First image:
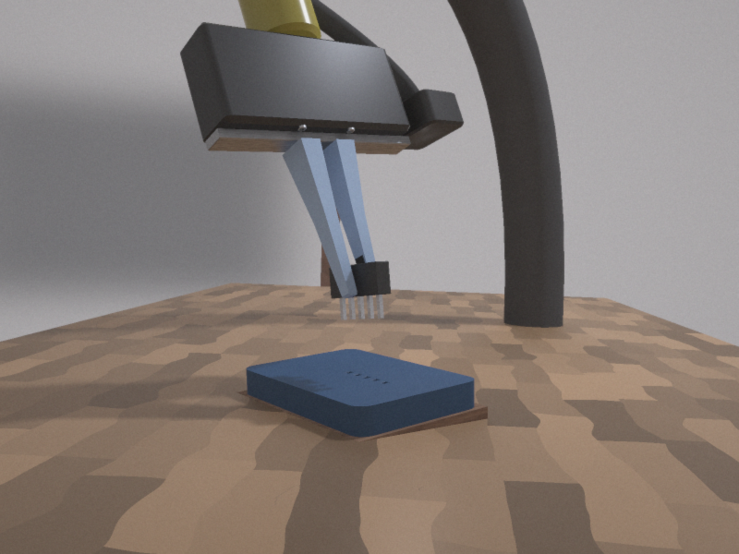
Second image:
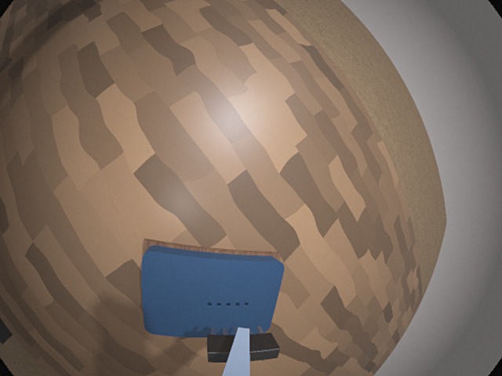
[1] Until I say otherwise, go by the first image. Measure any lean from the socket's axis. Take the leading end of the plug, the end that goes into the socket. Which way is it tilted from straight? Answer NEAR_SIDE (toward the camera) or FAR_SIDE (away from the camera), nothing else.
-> NEAR_SIDE
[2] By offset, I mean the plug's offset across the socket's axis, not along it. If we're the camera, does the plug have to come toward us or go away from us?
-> toward us
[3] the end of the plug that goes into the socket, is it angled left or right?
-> right
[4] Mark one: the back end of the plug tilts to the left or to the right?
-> left
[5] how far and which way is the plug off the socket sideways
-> 1.5 mm left
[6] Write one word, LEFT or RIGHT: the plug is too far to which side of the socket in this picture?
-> LEFT
